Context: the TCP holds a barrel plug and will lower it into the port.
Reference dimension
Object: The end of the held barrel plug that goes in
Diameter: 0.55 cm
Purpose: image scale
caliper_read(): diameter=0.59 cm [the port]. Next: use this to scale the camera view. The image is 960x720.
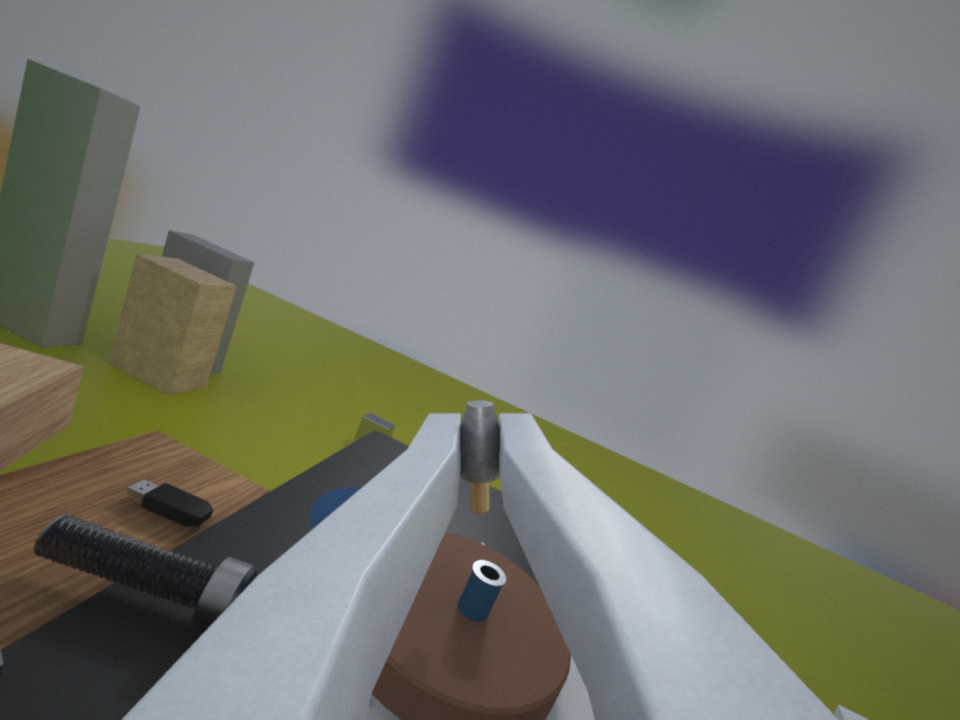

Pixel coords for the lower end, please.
(480, 510)
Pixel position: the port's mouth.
(489, 572)
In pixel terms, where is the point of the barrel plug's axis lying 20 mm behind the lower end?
(480, 444)
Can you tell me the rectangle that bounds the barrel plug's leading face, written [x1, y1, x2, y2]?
[473, 507, 486, 514]
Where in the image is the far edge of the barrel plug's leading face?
(481, 507)
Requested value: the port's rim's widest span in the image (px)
22
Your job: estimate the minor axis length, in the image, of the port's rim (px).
12
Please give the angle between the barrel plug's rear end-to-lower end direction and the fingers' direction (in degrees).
90
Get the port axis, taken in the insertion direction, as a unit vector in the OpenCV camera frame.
[-0.38, 0.91, 0.18]
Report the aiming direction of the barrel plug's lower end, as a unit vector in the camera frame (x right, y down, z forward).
[0.00, 0.99, 0.17]
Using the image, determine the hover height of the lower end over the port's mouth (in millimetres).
10
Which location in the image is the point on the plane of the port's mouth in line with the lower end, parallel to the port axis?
(467, 539)
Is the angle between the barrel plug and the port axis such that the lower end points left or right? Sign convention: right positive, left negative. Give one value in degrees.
22
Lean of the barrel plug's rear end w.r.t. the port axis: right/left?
left
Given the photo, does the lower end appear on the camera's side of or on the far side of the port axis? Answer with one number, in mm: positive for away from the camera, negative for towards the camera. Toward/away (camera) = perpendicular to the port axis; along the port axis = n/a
10
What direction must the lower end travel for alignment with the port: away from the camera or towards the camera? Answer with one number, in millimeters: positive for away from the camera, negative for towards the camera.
-10
